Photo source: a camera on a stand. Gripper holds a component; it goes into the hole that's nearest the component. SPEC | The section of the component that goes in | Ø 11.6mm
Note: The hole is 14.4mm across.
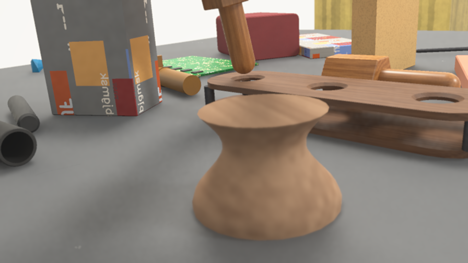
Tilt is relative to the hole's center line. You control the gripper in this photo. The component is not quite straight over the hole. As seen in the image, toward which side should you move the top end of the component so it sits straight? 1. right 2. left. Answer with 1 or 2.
1

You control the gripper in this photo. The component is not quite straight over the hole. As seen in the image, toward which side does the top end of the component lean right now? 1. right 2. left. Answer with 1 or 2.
2

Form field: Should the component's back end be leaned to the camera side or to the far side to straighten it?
The back end should be leaned 4.8° to the far side.
